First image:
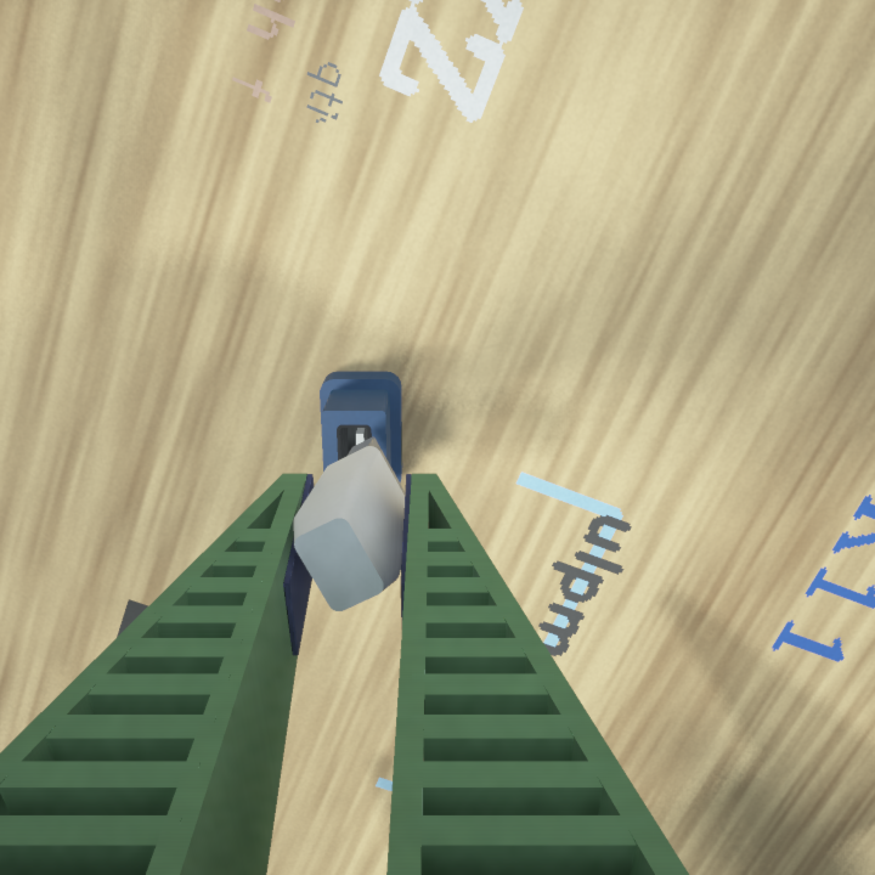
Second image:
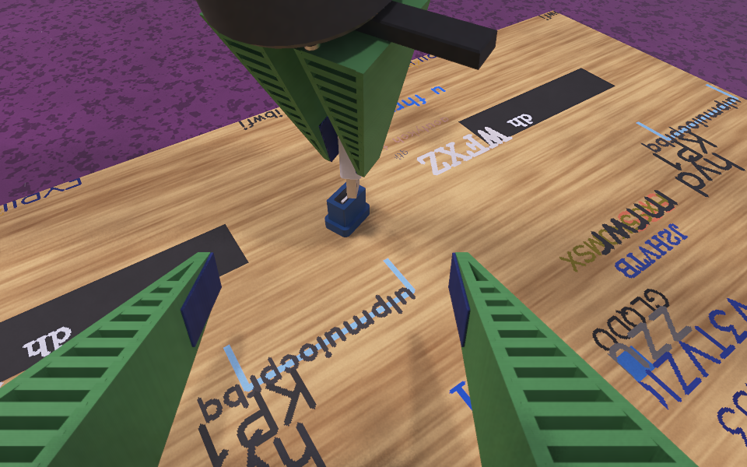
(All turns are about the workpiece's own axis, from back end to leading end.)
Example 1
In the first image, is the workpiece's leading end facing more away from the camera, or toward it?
away
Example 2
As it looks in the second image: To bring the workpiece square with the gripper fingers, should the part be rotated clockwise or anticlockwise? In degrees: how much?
clockwise, 27.7 deg
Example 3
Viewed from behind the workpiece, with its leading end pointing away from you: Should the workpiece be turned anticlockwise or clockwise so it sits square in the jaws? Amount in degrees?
clockwise, 27.7 deg
